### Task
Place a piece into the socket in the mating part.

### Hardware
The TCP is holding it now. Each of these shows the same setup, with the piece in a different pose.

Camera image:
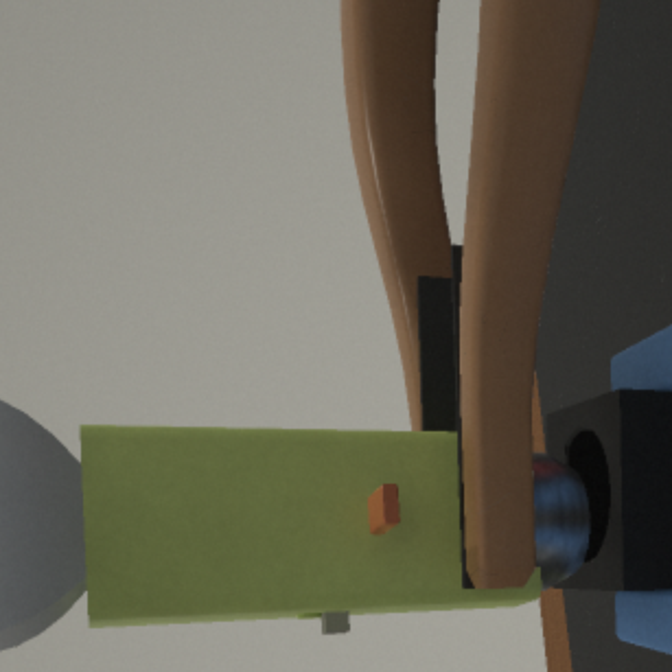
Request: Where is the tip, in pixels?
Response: [567, 521]

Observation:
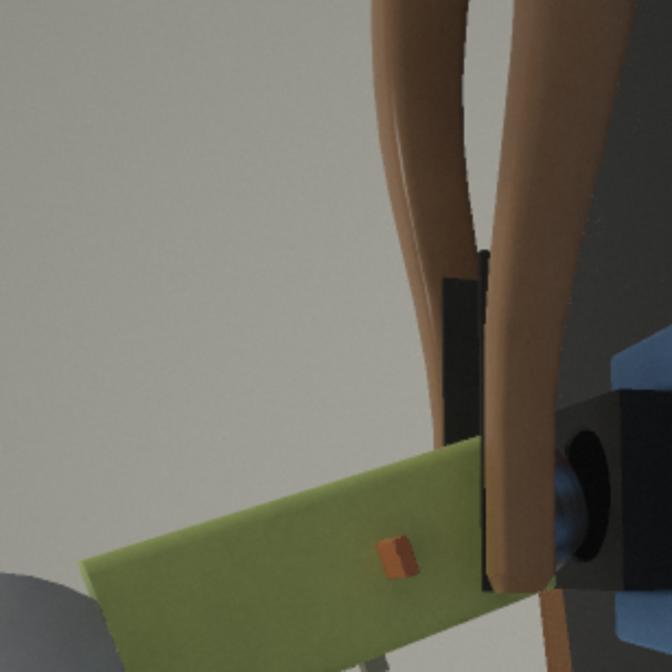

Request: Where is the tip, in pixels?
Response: [558, 496]

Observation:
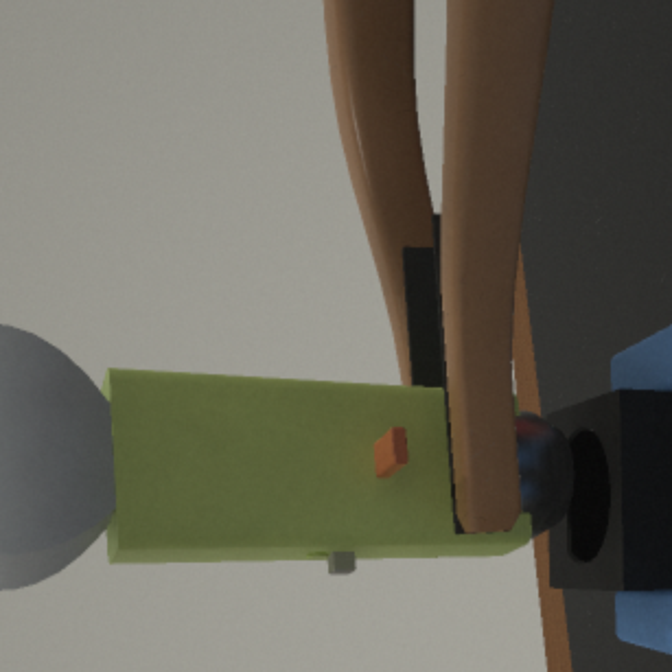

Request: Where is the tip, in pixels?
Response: [550, 476]

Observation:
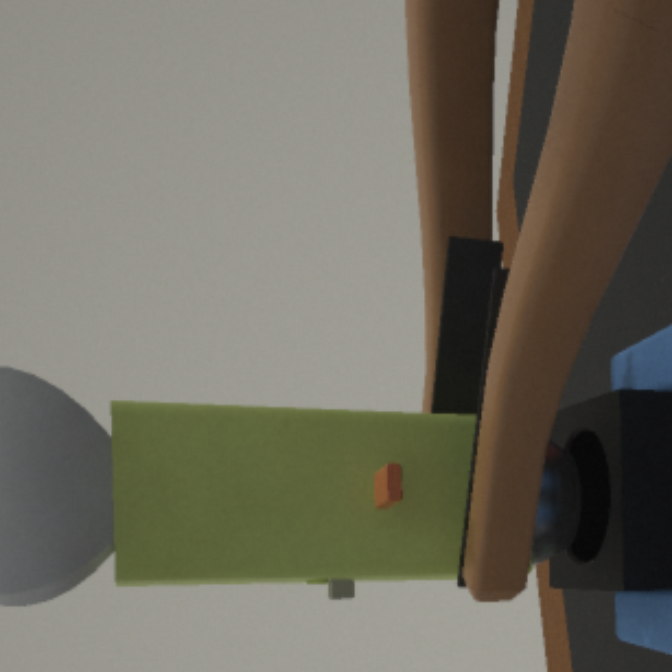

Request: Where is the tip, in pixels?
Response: [561, 499]
